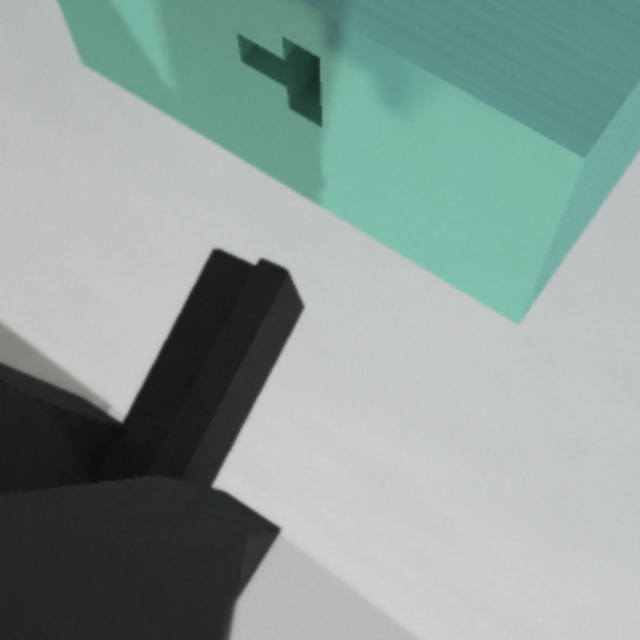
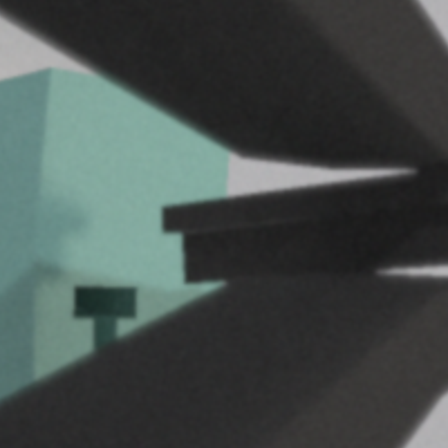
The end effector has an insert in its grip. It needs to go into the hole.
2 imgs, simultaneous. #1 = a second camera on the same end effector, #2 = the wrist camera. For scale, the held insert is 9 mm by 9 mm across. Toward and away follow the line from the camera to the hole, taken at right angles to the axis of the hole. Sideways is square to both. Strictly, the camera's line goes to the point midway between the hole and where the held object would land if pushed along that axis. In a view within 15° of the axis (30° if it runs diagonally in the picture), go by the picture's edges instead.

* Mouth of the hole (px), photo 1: x=279, y=70
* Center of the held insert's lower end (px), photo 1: x=258, y=269
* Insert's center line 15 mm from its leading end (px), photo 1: x=186, y=406
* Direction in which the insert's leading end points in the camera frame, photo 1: [0.46, -0.89, 0.01]
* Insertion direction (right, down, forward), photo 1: [0.57, -0.81, 0.15]
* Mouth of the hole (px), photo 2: x=105, y=324
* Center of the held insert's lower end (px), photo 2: x=187, y=246
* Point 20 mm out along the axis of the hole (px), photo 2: x=190, y=341
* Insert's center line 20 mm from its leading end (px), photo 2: x=320, y=232
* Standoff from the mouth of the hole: 19.5 mm
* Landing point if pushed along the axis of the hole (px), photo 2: x=105, y=240
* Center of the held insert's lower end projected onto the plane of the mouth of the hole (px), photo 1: x=370, y=120
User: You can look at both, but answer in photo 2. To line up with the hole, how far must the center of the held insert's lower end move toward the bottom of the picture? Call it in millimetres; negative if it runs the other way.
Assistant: 11.1
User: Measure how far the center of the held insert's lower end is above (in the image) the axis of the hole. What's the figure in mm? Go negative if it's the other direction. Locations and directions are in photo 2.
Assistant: 11.1
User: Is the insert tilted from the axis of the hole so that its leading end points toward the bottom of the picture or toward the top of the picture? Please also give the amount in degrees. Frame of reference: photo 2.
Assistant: 7° down
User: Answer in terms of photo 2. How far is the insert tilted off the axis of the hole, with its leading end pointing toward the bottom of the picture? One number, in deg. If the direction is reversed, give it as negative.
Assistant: 7
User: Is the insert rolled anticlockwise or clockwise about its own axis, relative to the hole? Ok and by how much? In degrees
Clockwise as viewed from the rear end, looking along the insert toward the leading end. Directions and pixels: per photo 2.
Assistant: 2° anticlockwise
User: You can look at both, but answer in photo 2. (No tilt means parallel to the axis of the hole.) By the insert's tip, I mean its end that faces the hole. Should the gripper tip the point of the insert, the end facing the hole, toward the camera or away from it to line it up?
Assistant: Away from it
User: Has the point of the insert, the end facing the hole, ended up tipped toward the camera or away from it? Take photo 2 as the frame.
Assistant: Toward the camera
